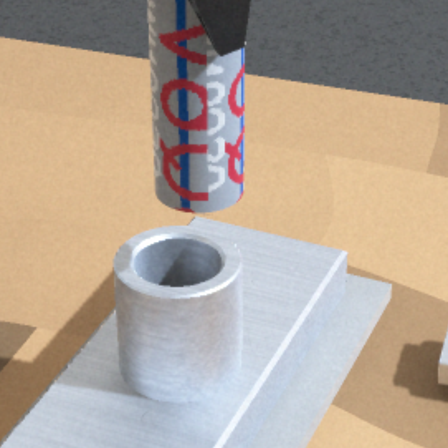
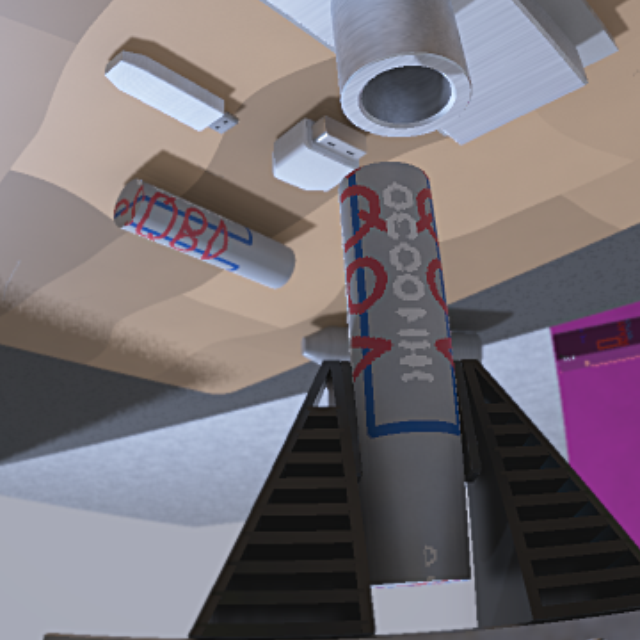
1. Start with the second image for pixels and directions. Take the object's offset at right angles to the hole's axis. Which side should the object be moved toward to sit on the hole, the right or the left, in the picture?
right
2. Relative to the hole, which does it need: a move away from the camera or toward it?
toward
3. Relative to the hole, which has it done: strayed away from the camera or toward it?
away
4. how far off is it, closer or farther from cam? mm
farther, 1.1 mm
